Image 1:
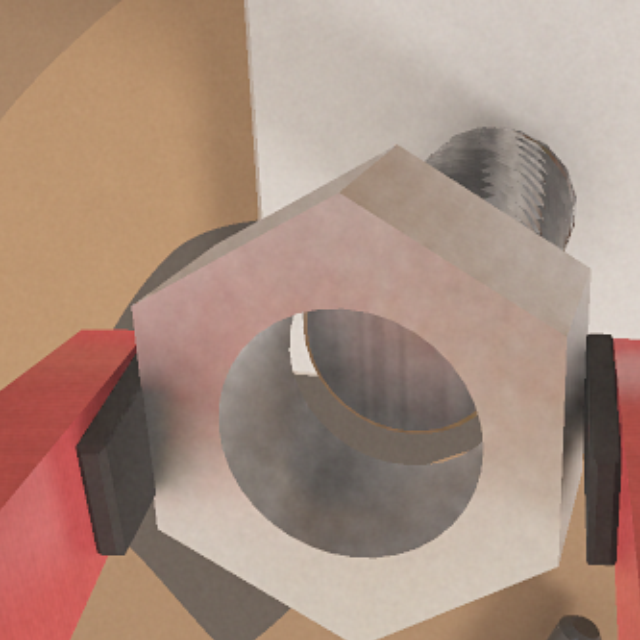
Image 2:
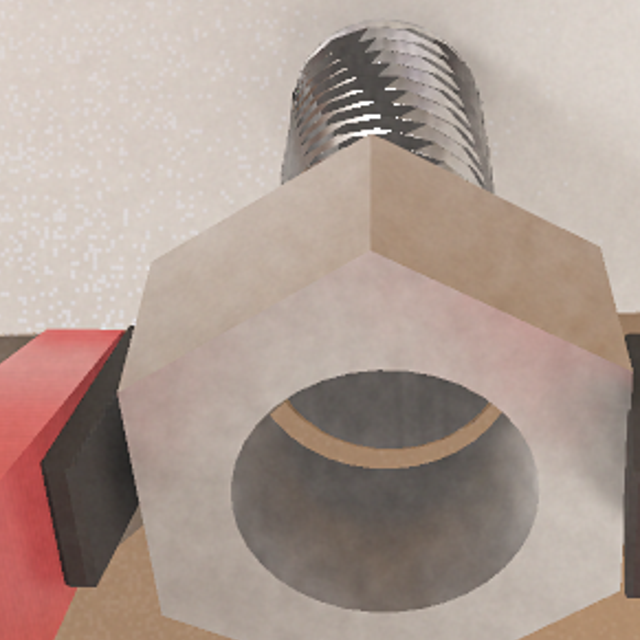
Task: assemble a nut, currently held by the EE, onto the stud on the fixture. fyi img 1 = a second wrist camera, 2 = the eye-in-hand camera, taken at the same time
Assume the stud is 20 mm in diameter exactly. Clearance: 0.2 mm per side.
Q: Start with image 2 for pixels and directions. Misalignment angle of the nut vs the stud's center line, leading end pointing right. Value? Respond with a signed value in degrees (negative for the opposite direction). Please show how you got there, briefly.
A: Leading end at (385, 361)
10 mm back along its center line: (386, 437)
If it were straight, that would be at (386, 437)
The difference has a component of 0.0 px left
At about 14.33 px/mm, that's 0.0 / 14.33 = 0.0 mm
Its rear end leans asin(0.0 / 10) = 0° that way
=> 0
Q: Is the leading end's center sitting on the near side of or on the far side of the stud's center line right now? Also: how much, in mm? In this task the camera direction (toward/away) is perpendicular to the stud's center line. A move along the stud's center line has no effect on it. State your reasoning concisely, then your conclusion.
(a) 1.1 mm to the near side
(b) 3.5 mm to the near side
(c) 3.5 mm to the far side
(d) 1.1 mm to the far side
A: Image 2: leading end at (385, 361), stud at (390, 354)
Image 1: leading end at (402, 359), stud at (406, 337)
Let g be the gap along the axis, d the offset away from image 2's camera, and s the offset to the right in image 2
s ≈ -0.3 mm
In image 2 it looks 0.5 mm out along the axis: 0.53 g + 0.85 d = 0.5
In image 1 it looks 1.8 mm out along the axis: 0.41 g - 0.78 d + 0.47 s = 1.8
Solving: g = 2.7 mm, d = -1.1 mm
=> a
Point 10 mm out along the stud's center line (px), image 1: (377, 378)
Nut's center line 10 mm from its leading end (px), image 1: (373, 403)
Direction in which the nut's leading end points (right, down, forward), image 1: [0.15, -0.42, 0.90]
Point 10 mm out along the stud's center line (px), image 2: (391, 428)
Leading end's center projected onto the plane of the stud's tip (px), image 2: (385, 342)
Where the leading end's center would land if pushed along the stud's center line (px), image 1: (409, 348)
